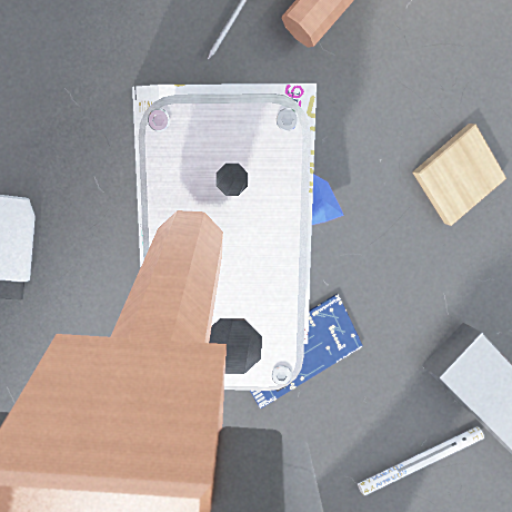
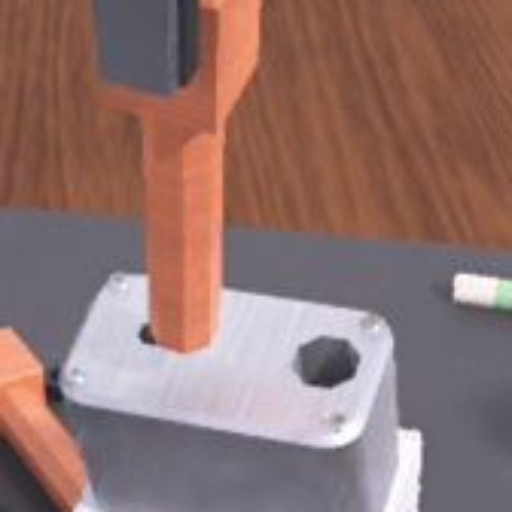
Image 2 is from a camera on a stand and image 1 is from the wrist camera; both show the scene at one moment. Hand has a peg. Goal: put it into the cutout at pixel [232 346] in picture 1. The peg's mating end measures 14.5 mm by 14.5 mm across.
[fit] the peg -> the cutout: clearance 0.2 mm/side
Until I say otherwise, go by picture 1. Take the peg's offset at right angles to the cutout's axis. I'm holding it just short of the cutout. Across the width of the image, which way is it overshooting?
To the left.
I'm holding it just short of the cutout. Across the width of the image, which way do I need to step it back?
To the right.
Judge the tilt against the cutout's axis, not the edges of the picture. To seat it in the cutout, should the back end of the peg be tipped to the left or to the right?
left
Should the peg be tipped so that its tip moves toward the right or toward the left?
Its tip should move toward the right.
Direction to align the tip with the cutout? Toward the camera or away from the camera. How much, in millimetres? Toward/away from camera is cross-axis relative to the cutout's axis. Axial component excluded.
Away, 24.7 mm
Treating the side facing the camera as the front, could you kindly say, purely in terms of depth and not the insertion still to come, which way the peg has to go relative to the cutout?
Toward the back
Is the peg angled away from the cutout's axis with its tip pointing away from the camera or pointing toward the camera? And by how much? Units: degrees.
Toward, 6°
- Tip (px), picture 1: [190, 242]
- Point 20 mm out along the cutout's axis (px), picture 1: [225, 375]
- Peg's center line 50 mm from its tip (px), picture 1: [161, 343]
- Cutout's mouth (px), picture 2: [326, 362]
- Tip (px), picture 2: [184, 327]
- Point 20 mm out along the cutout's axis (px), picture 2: [319, 302]
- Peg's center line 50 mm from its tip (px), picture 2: [183, 162]
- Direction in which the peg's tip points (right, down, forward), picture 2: [-0.02, 0.59, 0.81]
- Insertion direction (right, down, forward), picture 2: [0.12, 0.59, 0.80]
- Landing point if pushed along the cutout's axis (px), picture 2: [192, 368]
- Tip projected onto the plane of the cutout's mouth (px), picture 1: [197, 231]
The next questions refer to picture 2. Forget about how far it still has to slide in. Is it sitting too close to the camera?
No
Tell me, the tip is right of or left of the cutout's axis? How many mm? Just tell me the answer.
Left, 30.1 mm
